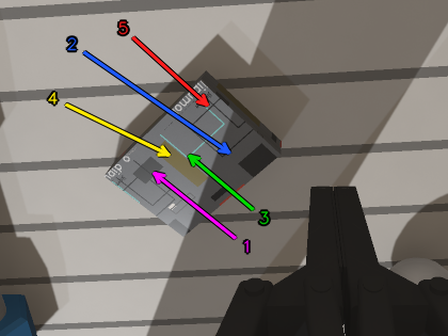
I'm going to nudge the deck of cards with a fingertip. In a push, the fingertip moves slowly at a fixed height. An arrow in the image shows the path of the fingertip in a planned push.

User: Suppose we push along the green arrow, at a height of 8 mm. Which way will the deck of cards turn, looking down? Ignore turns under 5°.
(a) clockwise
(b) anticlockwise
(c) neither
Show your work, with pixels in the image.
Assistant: The push goes from (252, 208) to (189, 156).
In the image, it goes mostly left.
The center of mass is at (194, 158).
The push's line passes through the center of mass.
Pushing left, through the center of mass, slides it with almost no turn.
Answer: c
